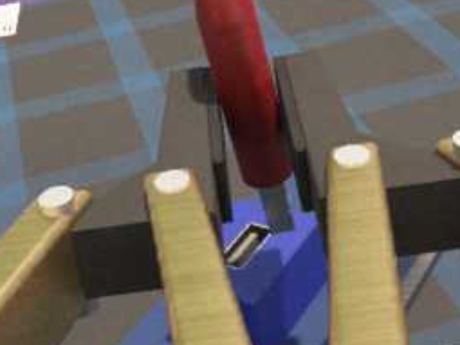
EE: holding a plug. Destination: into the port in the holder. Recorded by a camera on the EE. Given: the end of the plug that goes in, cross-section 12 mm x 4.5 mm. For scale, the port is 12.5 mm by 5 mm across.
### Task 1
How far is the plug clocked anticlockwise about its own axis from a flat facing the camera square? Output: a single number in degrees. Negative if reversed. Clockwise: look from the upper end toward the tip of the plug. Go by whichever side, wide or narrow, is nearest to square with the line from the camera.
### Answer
-3
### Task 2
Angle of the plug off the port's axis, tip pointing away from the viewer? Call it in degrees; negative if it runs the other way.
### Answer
8
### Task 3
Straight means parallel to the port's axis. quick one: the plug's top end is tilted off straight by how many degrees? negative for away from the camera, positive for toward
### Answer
+8°
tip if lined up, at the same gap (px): (236, 189)
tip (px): (278, 209)
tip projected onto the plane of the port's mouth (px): (287, 267)
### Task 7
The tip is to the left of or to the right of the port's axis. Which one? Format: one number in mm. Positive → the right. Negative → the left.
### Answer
7
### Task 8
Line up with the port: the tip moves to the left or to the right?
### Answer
left
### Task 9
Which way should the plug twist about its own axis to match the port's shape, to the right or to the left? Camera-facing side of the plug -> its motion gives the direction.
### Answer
left
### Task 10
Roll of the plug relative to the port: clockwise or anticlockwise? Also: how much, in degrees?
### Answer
anticlockwise, 35 degrees
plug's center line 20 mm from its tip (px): (255, 122)
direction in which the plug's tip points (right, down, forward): [0.25, 0.84, 0.48]
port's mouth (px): (245, 245)
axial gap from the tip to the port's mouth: 13 mm
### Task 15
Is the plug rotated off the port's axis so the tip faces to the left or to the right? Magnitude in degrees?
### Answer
right, 5 degrees
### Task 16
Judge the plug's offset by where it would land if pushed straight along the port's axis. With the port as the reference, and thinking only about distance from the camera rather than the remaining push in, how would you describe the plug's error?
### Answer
Closer to the camera than the target
